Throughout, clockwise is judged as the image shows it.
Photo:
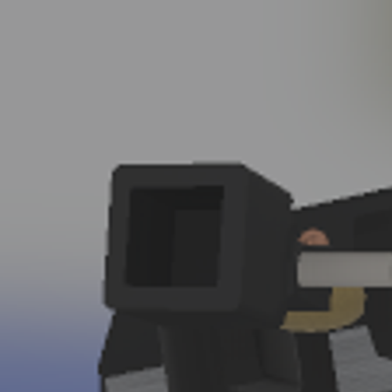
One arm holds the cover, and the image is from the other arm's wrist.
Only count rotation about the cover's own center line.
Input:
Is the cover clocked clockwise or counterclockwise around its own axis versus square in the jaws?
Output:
clockwise
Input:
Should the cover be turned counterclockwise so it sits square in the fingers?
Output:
yes
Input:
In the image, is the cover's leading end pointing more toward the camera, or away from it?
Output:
toward
